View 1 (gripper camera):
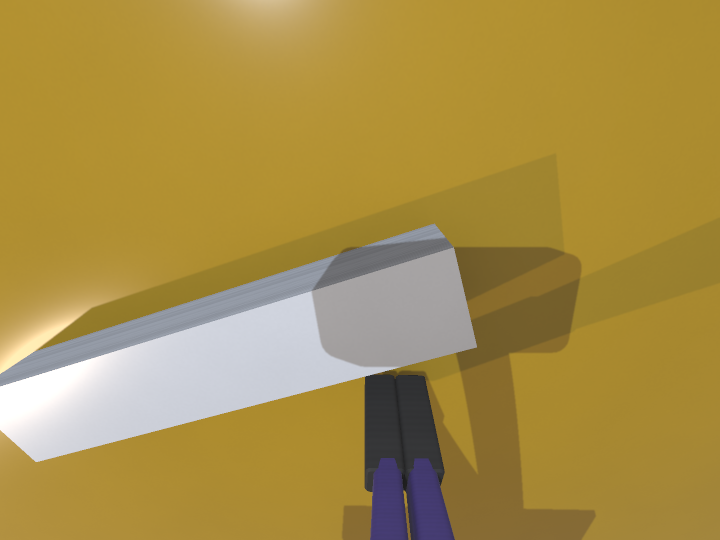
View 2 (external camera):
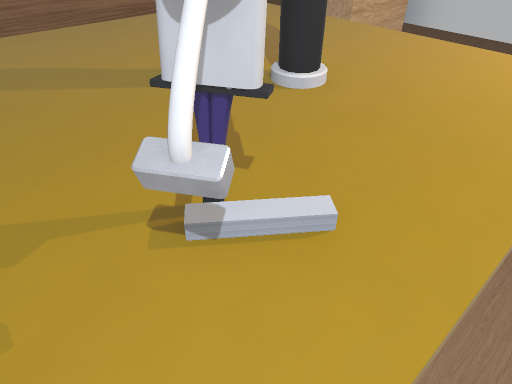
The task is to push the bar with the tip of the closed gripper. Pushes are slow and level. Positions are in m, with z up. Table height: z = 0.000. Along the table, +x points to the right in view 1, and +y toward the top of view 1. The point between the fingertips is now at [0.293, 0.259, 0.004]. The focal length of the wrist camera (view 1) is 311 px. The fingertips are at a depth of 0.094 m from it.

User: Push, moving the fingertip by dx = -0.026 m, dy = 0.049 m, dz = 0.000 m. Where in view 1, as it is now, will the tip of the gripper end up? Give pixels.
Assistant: [295, 227]

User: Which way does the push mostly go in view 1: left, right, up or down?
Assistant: up

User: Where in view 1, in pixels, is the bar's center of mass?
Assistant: [223, 349]

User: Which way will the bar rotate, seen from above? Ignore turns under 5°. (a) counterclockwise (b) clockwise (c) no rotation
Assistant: a
